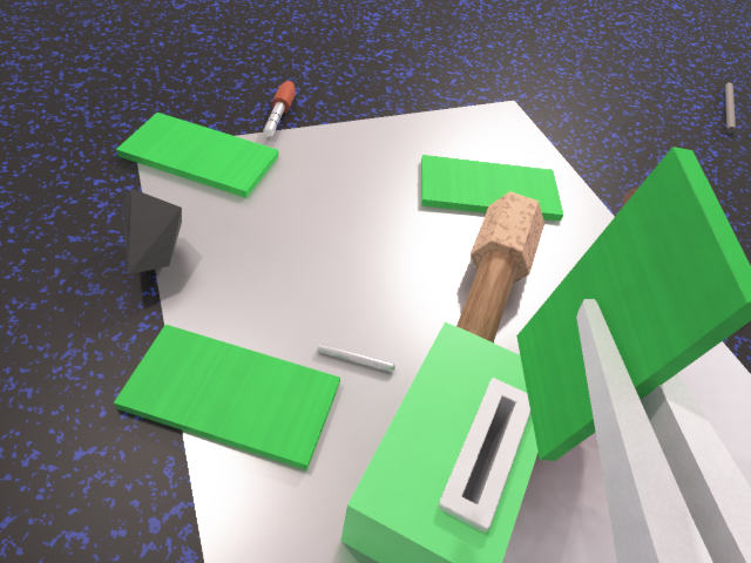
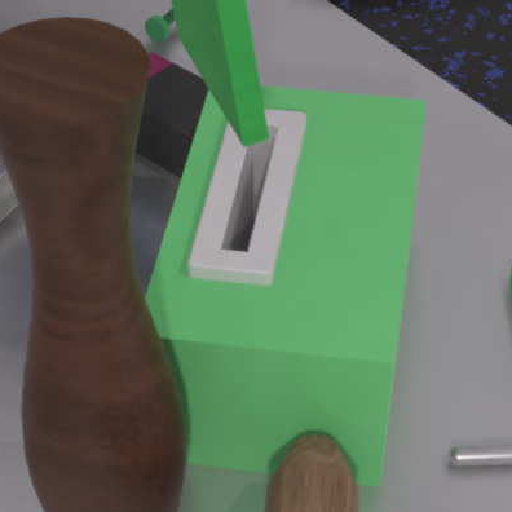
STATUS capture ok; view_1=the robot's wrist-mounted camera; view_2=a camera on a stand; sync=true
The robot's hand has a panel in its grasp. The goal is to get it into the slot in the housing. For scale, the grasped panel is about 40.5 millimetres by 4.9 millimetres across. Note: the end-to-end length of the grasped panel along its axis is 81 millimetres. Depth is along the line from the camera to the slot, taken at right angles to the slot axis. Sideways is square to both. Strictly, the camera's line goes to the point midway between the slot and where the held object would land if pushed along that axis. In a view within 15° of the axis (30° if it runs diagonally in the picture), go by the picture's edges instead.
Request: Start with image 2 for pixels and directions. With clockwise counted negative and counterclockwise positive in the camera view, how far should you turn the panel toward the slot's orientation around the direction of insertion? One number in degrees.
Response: -28°
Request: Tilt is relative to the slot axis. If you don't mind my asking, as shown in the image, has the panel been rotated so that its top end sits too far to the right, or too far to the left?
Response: Its top end sits 8° too far to the left.
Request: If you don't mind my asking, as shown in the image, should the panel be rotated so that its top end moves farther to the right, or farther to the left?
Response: Its top end should move 8° farther to the right.
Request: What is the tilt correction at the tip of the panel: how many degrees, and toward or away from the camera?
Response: 2° away from the camera
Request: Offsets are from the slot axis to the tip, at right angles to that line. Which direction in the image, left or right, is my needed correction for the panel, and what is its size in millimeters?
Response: Right, 5 mm
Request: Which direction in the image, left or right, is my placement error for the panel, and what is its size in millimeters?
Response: Left, 5 mm
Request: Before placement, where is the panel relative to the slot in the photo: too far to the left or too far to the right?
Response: It's too far to the left.
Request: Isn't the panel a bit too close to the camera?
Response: Yes
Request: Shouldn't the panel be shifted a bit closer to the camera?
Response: No
